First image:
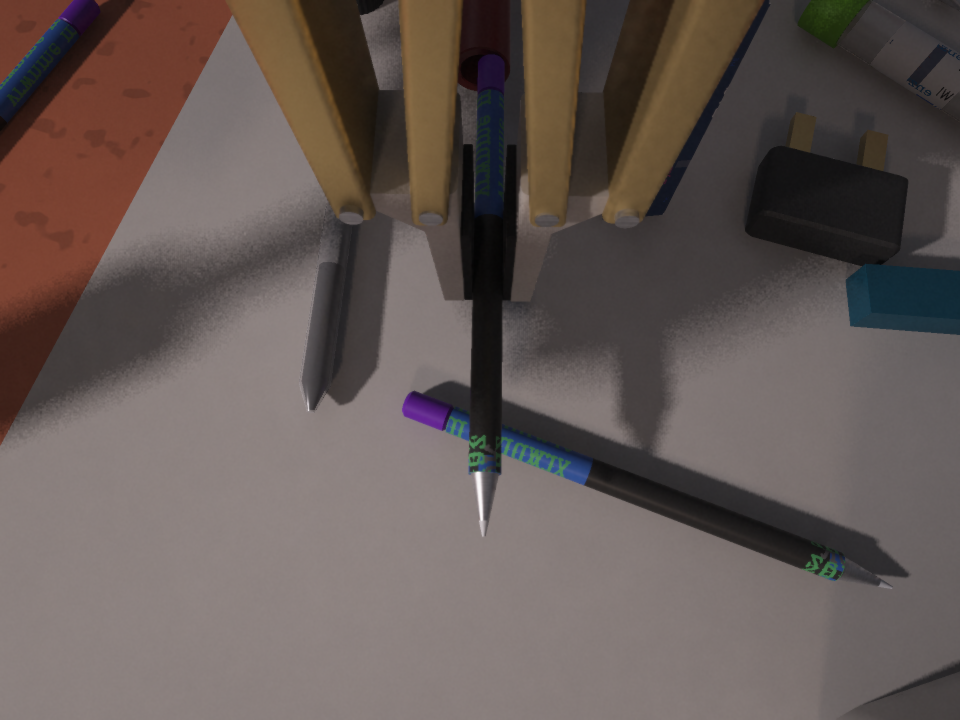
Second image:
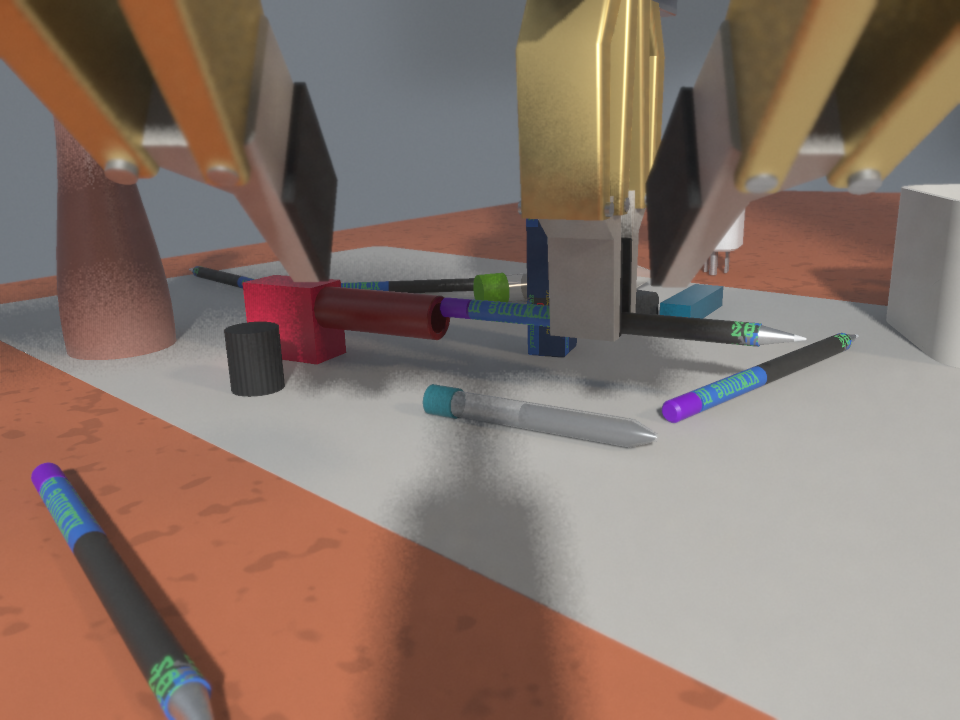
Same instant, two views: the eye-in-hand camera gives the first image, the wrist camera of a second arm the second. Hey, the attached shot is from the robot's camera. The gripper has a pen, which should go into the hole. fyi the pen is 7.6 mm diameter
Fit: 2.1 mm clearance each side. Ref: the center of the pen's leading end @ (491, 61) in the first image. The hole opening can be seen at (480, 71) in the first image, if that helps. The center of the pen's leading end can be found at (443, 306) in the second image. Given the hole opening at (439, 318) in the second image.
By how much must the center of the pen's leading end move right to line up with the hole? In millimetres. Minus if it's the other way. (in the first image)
-3.1
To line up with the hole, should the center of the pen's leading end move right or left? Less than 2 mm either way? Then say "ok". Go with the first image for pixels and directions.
left
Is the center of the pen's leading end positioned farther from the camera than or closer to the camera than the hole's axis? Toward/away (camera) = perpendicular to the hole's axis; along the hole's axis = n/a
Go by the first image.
closer
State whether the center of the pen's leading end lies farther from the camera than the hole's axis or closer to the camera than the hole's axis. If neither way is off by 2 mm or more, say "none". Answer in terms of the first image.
closer
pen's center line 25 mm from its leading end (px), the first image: (490, 134)
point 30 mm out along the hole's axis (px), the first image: (478, 157)
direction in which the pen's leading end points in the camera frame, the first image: [0.02, -0.95, 0.31]
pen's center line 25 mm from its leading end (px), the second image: (500, 312)
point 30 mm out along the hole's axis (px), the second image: (508, 324)
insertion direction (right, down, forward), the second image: [-0.88, -0.11, 0.46]
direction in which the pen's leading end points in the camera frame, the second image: [-0.88, -0.11, 0.46]
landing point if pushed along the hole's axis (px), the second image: (443, 306)
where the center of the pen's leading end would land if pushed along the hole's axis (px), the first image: (491, 61)
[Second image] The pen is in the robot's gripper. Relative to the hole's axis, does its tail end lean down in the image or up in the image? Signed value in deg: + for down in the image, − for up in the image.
0
